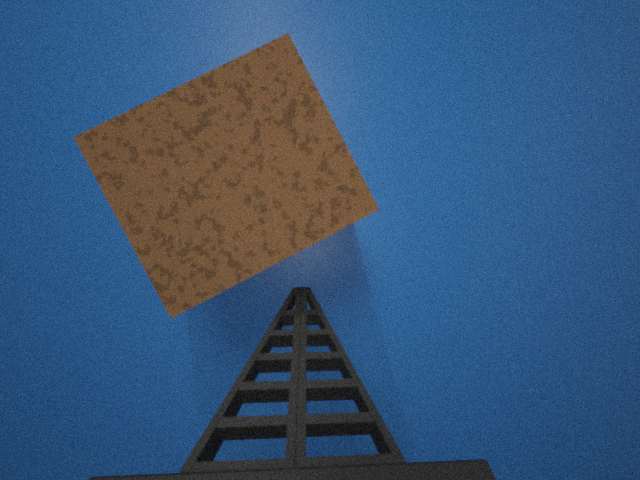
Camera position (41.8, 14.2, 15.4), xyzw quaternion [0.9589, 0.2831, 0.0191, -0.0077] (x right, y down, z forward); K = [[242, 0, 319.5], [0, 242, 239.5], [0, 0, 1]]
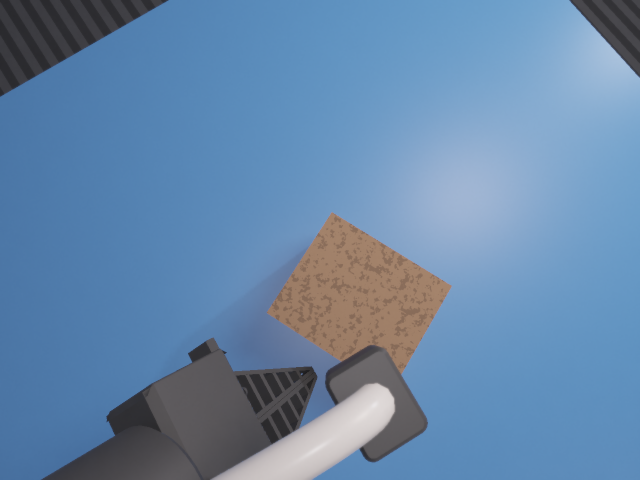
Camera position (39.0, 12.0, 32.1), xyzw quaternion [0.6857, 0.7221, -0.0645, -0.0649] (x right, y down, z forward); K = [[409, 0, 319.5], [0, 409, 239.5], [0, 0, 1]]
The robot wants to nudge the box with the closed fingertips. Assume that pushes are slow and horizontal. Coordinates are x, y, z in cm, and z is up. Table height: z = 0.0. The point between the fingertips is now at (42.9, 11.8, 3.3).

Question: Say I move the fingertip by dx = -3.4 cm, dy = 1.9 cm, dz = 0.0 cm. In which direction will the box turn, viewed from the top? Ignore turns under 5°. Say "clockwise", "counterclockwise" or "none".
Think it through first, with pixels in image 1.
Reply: The push goes from (301, 291) to (265, 222).
In image 1, it goes mostly up.
The center of mass is at (249, 190).
The push's line passes through the center of mass.
Pushing up, through the center of mass, slides it with almost no turn.
Answer: none

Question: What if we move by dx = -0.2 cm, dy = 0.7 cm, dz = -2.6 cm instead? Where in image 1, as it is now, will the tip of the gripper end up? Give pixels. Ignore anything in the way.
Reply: (306, 271)

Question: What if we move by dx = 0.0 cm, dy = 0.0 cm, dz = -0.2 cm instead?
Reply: (301, 291)

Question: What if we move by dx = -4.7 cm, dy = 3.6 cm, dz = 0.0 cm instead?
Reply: (260, 179)

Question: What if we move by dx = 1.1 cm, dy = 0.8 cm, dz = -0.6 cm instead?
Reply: (328, 287)
